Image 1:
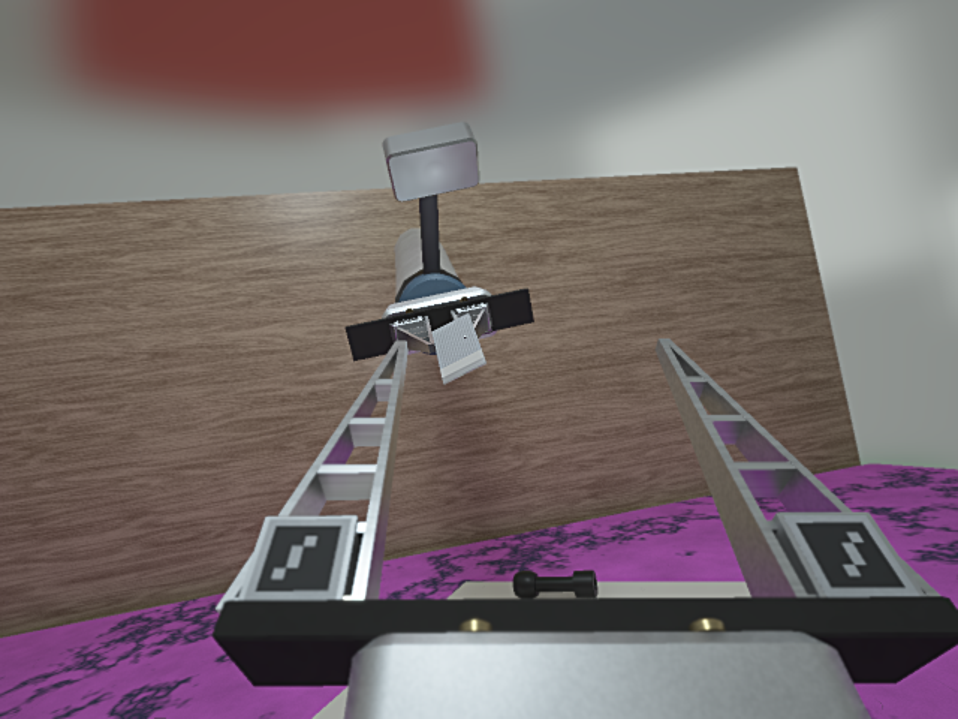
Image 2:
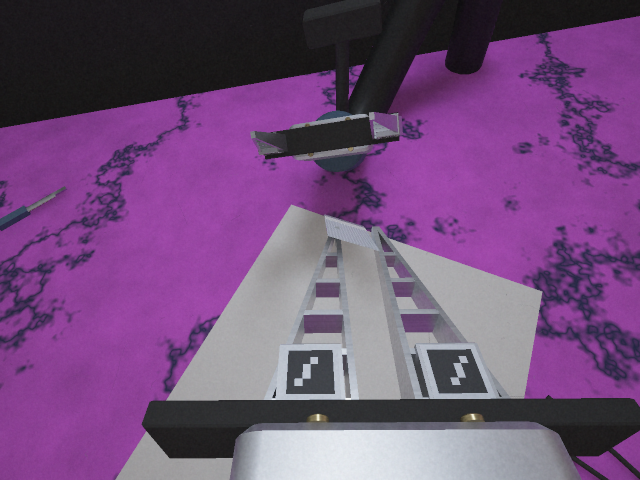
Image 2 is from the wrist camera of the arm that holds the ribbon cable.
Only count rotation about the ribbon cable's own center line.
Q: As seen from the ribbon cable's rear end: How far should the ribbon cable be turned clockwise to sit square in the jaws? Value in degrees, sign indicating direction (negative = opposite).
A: -18

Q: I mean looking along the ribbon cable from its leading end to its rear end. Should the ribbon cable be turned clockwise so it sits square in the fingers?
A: yes

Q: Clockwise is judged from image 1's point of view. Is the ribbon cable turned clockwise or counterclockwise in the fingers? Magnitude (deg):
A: counterclockwise, 18 deg

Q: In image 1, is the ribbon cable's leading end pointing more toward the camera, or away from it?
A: toward
